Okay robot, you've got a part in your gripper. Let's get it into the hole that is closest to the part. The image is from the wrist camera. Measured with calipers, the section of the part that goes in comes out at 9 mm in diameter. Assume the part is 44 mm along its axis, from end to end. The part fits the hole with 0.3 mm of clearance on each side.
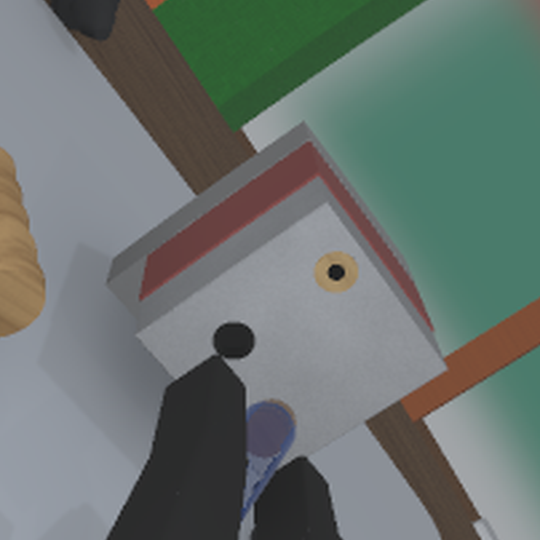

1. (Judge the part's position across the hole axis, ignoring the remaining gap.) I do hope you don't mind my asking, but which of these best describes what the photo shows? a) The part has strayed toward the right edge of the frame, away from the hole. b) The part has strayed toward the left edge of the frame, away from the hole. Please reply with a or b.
a
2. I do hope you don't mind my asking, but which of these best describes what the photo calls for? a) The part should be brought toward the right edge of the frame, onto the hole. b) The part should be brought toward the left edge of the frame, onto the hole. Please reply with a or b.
b
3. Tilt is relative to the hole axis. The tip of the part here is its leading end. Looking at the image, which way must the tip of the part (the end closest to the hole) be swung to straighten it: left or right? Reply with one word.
left
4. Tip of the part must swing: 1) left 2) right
1
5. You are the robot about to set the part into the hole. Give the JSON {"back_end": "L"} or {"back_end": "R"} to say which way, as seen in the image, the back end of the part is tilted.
{"back_end": "L"}
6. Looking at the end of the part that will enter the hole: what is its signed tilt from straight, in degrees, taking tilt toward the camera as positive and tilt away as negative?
-14°
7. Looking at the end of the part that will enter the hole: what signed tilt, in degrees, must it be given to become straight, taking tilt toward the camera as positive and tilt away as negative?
14°
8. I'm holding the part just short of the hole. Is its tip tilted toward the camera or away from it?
Away from the camera.
